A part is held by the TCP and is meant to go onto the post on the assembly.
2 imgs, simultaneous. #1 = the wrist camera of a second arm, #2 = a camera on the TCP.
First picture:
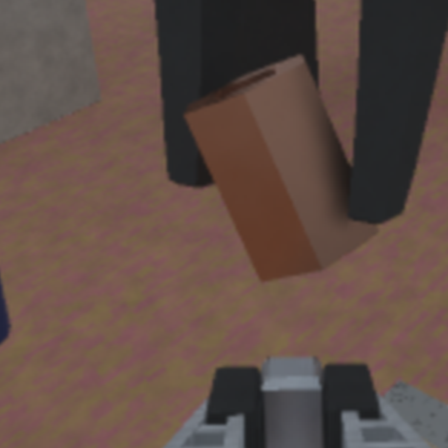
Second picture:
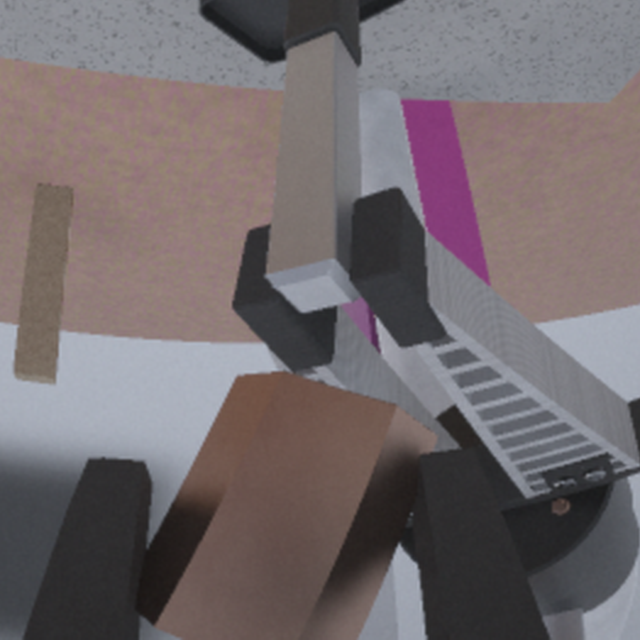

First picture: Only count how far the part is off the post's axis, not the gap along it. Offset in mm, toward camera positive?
-4.1 mm
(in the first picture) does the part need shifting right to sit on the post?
no
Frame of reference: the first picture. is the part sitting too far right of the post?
yes
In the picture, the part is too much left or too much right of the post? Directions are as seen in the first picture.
Too much right
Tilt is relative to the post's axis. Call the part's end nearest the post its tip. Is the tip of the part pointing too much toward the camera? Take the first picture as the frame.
No
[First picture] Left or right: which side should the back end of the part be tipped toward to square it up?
Right
